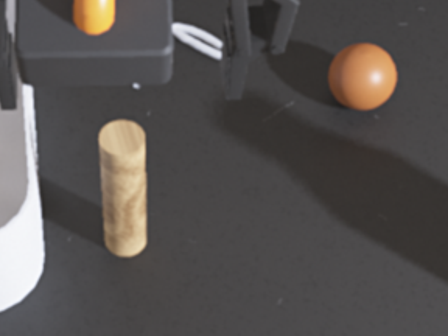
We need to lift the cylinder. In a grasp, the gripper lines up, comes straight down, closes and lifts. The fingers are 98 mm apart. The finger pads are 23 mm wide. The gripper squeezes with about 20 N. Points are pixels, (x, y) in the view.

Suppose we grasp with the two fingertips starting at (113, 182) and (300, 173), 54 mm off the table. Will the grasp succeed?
No
